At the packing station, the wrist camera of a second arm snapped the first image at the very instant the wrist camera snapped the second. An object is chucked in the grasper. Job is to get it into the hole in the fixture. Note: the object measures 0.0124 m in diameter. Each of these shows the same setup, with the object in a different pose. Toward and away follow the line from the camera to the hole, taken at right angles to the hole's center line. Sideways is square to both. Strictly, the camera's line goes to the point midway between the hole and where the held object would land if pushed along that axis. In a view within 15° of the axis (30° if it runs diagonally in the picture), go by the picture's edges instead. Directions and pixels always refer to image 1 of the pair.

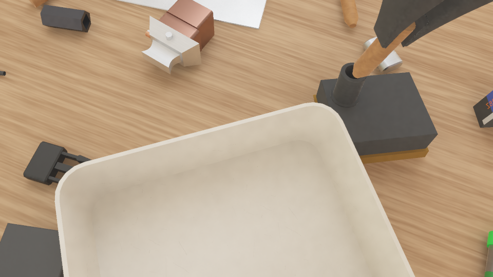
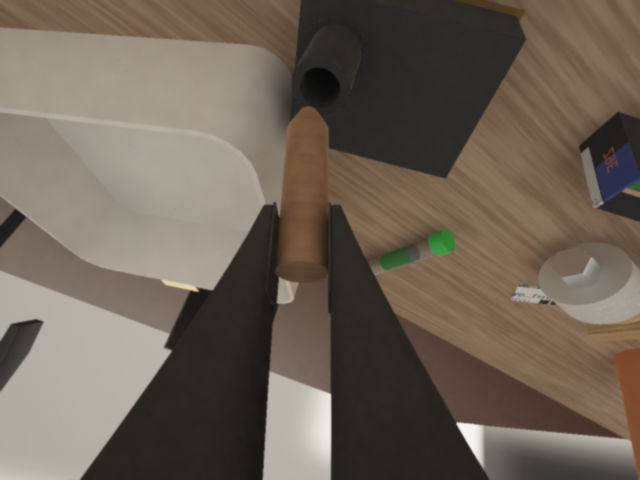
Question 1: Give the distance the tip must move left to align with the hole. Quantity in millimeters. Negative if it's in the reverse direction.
+2.0

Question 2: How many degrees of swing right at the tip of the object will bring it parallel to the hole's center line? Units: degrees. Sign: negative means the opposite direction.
+15

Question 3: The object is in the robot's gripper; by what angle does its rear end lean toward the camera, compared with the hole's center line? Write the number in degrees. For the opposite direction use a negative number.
0

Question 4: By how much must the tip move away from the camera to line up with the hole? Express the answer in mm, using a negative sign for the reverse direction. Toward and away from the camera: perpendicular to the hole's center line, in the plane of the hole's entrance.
+6.2

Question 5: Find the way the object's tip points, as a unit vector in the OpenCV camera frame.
[-0.26, 0.41, 0.88]

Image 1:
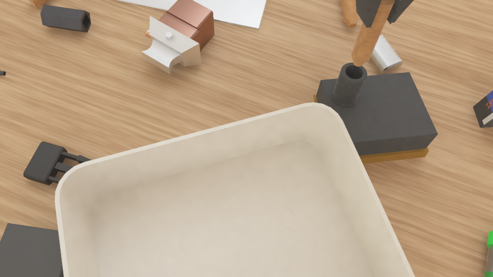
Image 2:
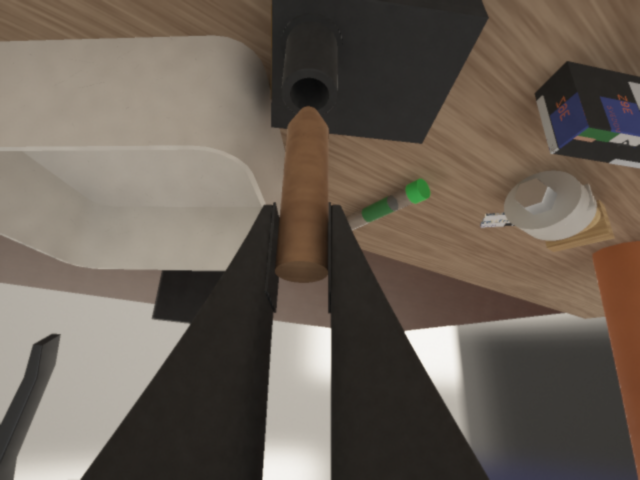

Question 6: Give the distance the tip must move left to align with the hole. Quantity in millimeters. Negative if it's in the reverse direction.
0.0

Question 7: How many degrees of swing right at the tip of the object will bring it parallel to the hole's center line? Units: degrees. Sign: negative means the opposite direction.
0

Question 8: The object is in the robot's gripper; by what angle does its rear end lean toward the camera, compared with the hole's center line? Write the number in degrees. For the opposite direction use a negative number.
0

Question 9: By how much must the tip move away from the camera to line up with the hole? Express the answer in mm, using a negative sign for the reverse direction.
0.0

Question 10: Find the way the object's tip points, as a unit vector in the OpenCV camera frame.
[-0.03, 0.52, 0.85]
